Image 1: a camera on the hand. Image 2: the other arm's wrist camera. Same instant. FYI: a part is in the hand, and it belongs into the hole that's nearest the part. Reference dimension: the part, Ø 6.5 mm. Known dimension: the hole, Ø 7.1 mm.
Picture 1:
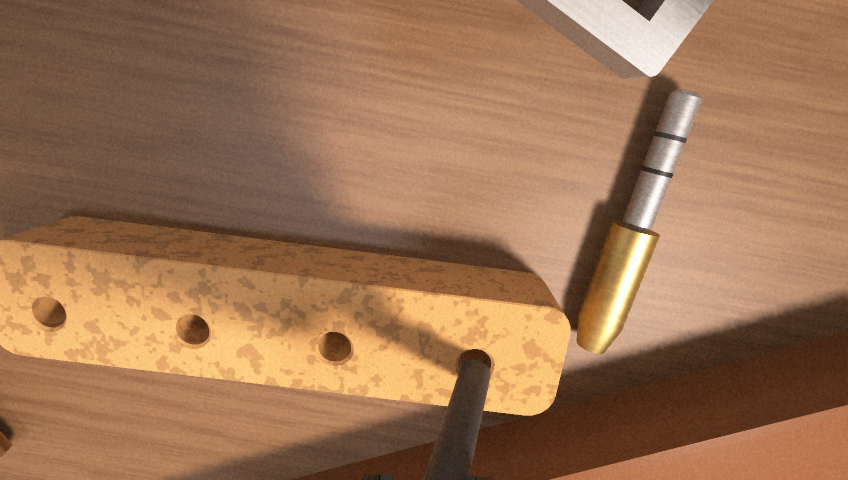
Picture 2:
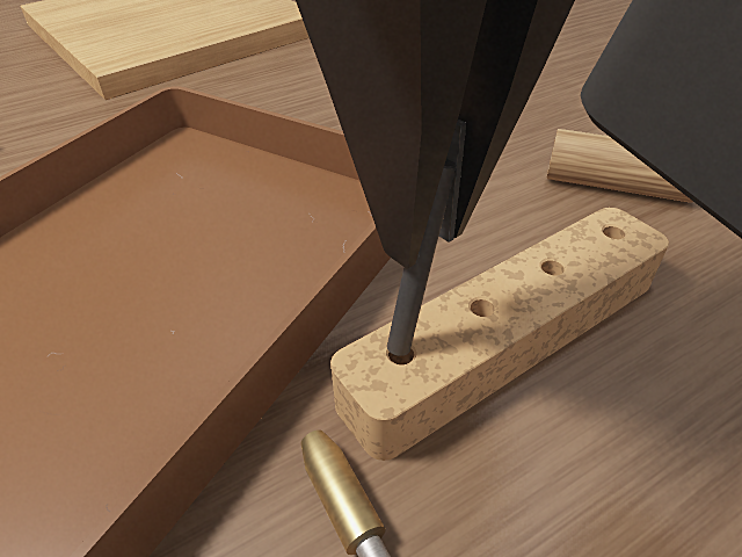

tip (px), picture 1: x=475, y=372
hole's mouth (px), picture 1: x=474, y=365
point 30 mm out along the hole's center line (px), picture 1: x=492, y=473
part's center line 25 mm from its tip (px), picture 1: x=451, y=457
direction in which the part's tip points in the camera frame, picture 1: [0.25, -0.29, 0.92]
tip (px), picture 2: x=398, y=348
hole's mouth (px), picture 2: x=401, y=353
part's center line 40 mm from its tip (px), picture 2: x=428, y=219
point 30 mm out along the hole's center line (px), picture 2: x=404, y=272
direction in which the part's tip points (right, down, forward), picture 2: [-0.15, 0.82, 0.55]
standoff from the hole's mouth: 1 mm
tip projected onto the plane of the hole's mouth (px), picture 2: x=398, y=350
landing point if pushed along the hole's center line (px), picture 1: x=475, y=370
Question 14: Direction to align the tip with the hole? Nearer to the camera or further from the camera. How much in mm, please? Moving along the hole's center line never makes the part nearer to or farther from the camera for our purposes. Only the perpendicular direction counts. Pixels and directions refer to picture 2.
nearer, 1 mm
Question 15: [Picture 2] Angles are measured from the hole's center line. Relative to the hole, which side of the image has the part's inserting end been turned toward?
Left
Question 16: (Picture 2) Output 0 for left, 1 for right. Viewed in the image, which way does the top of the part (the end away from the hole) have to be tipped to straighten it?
0
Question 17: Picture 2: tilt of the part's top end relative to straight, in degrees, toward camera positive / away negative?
-11°
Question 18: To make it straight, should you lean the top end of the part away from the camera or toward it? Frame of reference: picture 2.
toward
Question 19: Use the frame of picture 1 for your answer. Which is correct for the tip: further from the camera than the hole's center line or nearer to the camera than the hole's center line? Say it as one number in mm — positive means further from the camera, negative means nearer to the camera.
1
